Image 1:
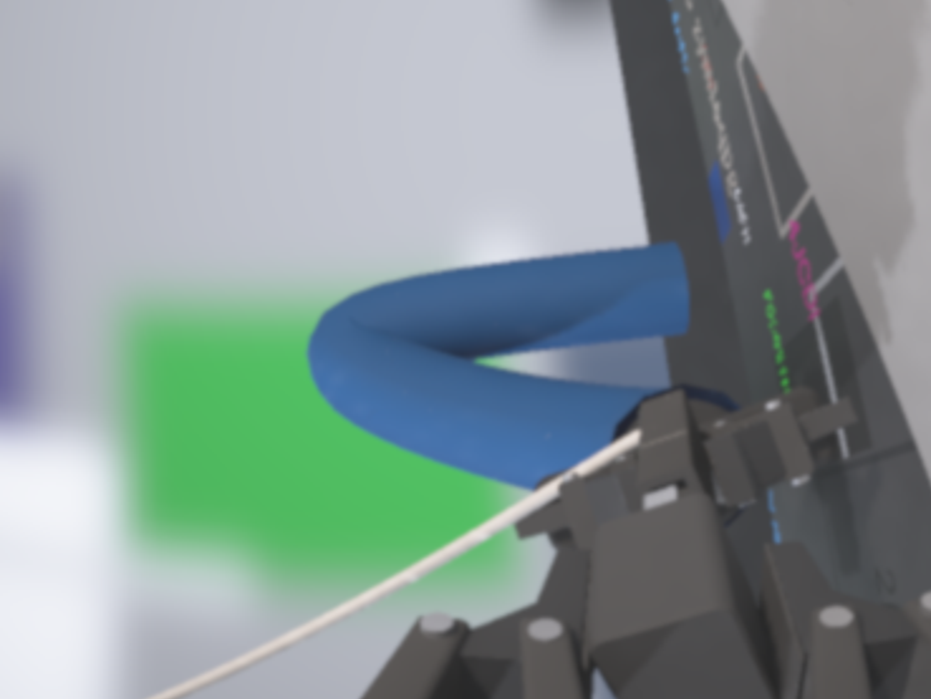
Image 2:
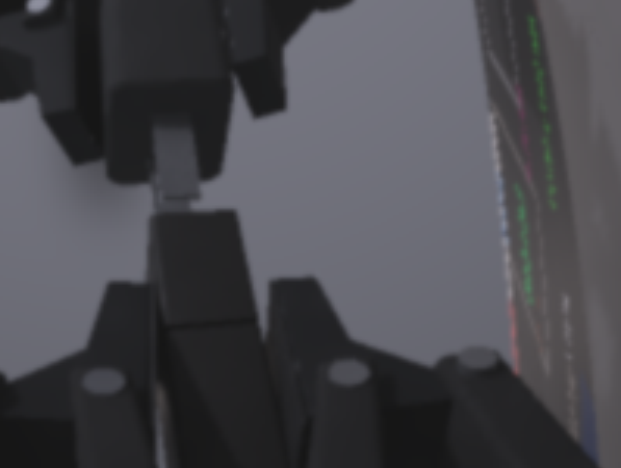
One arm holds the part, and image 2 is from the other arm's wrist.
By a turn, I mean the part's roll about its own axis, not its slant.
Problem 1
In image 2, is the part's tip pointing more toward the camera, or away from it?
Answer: toward

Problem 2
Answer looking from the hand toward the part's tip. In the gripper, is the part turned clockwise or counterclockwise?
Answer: counterclockwise

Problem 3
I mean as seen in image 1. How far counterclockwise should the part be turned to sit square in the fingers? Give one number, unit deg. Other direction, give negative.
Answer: -21
